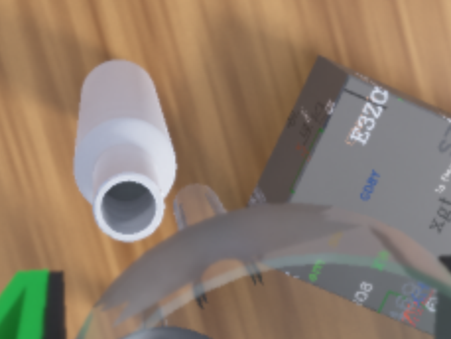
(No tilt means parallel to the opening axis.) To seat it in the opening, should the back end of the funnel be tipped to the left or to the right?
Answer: left
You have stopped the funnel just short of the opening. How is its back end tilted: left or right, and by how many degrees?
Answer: Right, 2°
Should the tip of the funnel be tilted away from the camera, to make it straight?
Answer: Yes
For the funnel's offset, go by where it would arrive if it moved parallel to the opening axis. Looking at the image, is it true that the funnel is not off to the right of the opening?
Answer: No
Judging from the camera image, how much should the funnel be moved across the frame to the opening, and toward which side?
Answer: 10.5 mm toward the left
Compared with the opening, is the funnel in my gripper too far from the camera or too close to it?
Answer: It's too close to the camera.
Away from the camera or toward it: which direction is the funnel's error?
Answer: Toward the camera.
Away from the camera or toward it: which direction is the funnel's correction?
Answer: Away from the camera.
